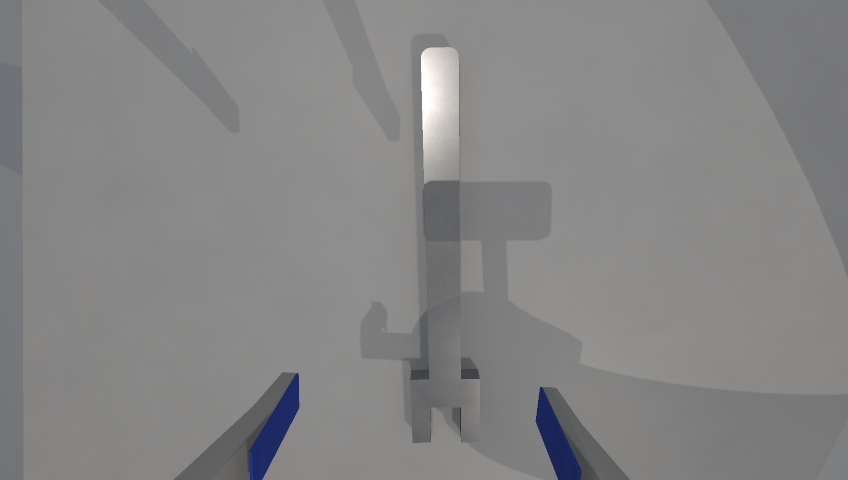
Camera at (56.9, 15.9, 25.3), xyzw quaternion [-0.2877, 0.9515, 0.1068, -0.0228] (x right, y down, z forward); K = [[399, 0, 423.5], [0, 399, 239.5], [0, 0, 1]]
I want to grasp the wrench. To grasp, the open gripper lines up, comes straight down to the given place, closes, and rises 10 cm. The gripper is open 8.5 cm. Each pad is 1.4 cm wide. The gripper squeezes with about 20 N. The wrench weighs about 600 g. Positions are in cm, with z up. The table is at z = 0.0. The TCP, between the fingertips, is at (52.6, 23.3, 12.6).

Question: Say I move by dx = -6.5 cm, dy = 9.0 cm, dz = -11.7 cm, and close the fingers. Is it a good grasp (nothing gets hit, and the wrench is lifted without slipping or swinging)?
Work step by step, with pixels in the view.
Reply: Open fingertips: (370, 434) and (491, 441)
Their height above the table: 0.9 cm
Way in: clear.
The fingers overlap it by 0.3 cm from their tips.
Width at the pads: 4.6 cm
Once gripped, the pads press on it head-on.
Weight: about 600 g
Center of mass: (443, 281), 11.2 cm horizontally from the middle of where it's gripped
That's more twist than the pads can resist.
Answer: No.
